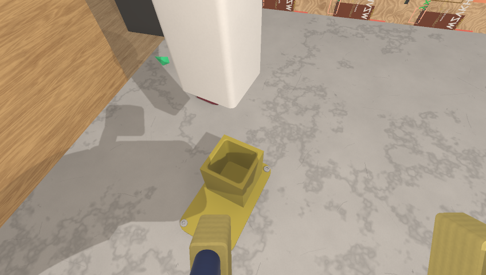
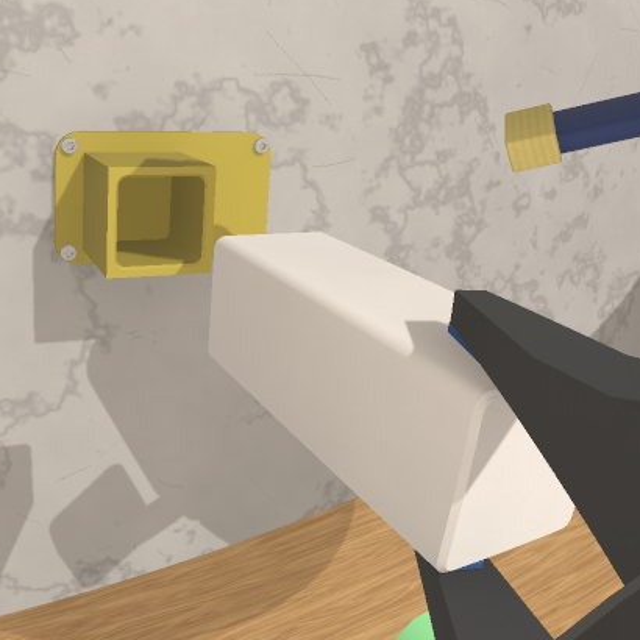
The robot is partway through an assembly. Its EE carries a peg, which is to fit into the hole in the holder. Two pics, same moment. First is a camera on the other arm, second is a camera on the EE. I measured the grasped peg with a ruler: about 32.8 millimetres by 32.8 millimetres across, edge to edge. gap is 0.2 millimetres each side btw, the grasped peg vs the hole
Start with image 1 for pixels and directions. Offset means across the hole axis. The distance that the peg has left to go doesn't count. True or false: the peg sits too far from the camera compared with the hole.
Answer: False
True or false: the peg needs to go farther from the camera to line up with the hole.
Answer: True
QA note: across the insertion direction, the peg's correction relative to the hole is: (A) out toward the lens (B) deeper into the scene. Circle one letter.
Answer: B
